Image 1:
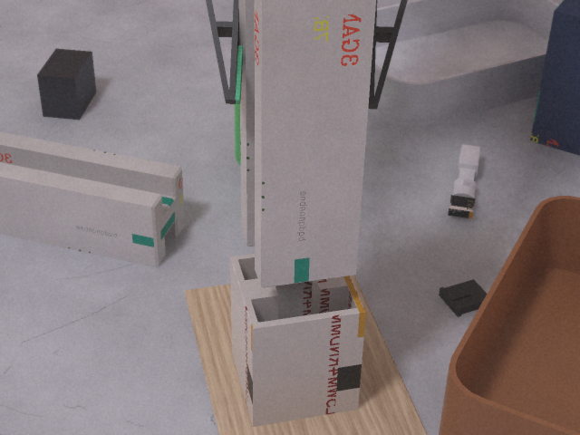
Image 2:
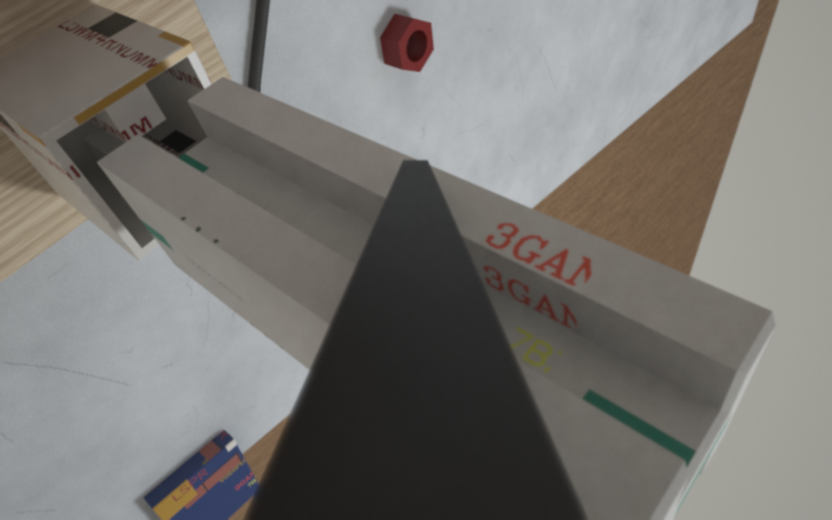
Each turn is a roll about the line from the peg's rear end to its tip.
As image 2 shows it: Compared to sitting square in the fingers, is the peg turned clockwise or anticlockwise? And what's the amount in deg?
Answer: 16° anticlockwise

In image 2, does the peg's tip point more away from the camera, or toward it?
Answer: Away
